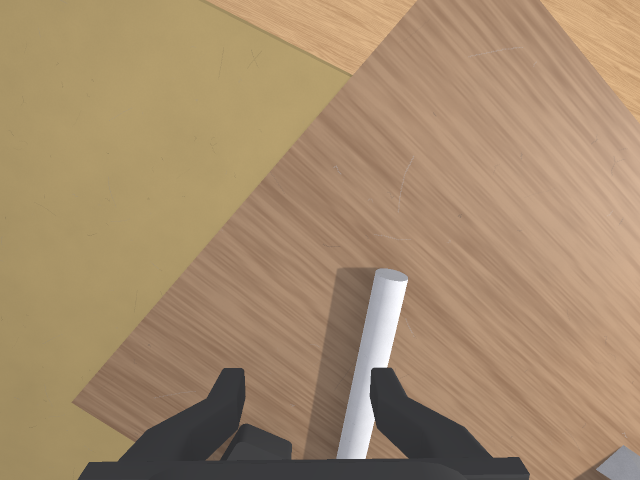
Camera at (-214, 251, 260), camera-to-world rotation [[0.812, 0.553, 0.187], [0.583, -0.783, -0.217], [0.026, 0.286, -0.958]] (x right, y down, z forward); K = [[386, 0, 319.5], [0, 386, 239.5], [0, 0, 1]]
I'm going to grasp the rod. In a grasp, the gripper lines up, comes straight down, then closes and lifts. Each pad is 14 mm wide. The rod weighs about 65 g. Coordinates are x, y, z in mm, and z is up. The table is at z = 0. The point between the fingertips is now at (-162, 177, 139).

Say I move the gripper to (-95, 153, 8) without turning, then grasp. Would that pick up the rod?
Yes.
